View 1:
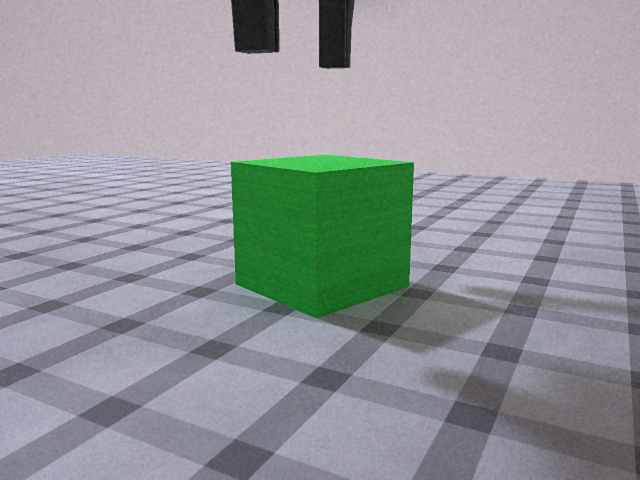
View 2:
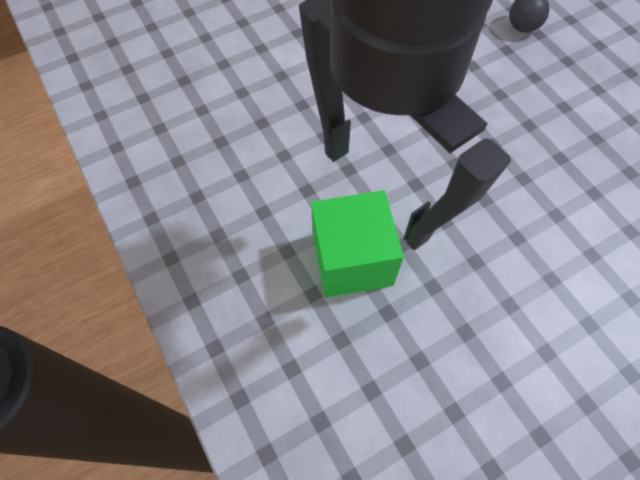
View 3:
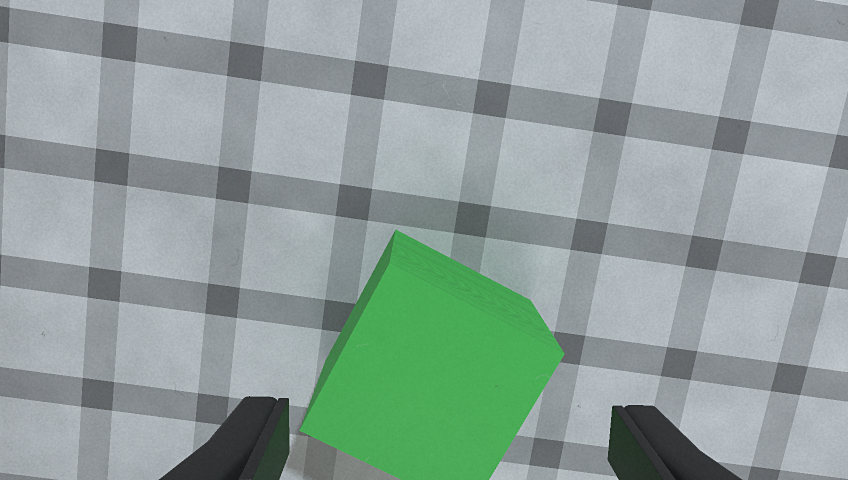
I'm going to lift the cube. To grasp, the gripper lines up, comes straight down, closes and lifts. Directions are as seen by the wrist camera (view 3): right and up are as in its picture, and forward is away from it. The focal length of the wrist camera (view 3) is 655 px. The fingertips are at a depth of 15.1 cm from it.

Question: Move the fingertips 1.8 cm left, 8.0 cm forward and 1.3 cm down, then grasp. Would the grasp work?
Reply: No.

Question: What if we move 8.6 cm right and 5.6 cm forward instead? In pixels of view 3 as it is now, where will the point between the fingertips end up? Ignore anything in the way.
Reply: [713, 377]

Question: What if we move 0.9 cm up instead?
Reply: [450, 390]
